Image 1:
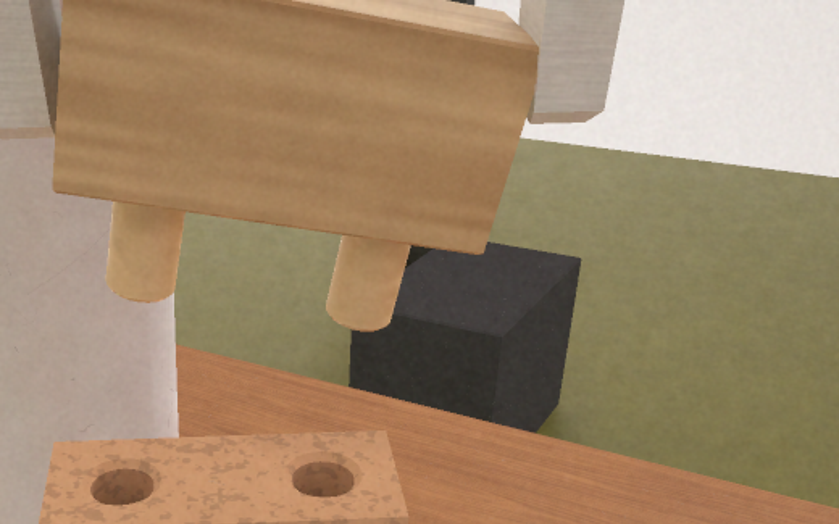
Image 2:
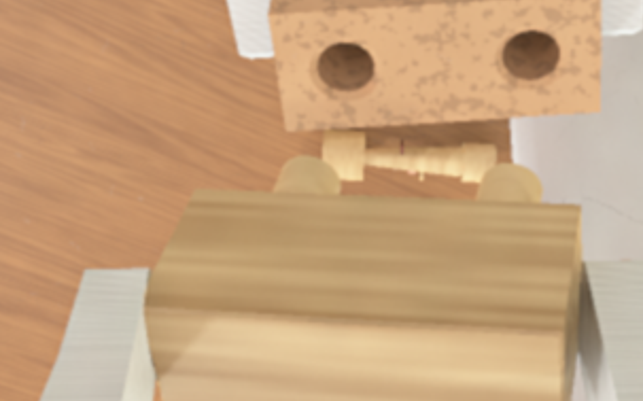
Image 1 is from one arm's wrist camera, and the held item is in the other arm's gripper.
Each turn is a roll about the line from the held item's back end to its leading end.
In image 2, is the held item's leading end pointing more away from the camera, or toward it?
away

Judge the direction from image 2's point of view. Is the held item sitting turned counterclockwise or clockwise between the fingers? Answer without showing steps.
counterclockwise

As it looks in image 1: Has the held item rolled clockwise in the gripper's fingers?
no

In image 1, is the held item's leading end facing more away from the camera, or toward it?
away

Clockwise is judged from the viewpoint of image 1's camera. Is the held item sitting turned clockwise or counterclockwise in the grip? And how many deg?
6° counterclockwise

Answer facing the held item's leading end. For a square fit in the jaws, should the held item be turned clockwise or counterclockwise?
counterclockwise
